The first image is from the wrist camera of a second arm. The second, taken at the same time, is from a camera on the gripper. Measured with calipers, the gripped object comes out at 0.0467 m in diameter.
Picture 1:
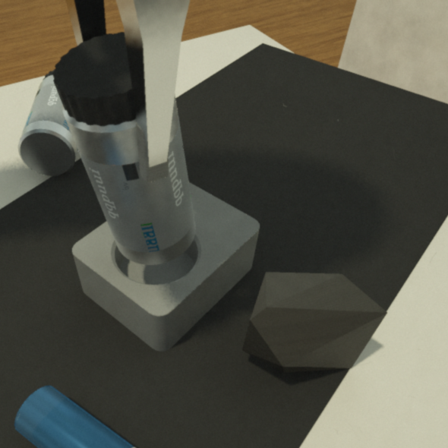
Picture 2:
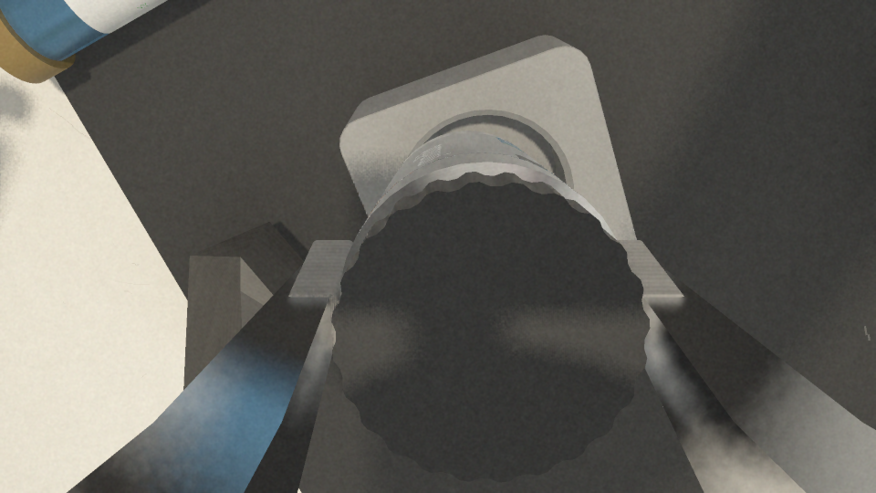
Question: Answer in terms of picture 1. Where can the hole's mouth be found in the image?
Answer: (156, 249)

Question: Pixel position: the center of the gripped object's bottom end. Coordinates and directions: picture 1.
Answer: (155, 233)

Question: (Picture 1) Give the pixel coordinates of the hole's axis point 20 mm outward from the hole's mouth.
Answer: (154, 226)

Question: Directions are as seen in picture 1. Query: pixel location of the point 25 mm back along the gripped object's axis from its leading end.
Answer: (147, 204)

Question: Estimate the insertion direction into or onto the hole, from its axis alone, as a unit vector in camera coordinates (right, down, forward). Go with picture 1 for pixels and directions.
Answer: [0.01, 0.63, 0.77]

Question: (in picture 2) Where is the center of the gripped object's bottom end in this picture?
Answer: (467, 211)

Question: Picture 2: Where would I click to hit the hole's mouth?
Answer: (485, 197)

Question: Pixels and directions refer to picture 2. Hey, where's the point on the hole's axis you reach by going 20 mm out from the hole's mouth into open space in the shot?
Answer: (490, 218)

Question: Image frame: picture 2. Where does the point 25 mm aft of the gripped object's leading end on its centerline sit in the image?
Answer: (470, 228)

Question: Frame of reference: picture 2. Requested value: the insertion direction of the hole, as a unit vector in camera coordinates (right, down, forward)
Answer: [0.00, -0.37, 0.93]

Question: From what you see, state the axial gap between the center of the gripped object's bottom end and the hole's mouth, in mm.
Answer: 21

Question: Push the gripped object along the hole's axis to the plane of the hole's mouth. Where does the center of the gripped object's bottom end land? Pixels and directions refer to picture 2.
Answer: (464, 189)

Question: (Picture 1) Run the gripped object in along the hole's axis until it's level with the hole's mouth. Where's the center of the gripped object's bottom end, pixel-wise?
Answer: (157, 258)

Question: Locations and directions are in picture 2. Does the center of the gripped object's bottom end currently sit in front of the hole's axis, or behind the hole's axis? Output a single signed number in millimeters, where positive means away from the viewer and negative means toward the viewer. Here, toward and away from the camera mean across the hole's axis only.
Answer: -4

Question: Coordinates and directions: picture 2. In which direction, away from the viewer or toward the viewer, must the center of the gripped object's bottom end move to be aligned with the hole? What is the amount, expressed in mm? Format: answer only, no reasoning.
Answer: 4 mm away

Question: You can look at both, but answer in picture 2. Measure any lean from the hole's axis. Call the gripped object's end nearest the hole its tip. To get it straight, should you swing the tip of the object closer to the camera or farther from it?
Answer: closer

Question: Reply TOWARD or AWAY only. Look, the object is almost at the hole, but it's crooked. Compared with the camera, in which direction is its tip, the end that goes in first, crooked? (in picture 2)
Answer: AWAY

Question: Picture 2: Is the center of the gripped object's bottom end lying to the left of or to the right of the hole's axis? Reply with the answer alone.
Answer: left

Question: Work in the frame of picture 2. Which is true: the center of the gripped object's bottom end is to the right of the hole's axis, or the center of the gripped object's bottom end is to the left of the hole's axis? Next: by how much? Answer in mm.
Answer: 6 mm left

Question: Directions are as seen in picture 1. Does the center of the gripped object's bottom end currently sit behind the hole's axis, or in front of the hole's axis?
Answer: in front

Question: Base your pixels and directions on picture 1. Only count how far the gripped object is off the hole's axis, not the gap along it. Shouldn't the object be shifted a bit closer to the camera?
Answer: No
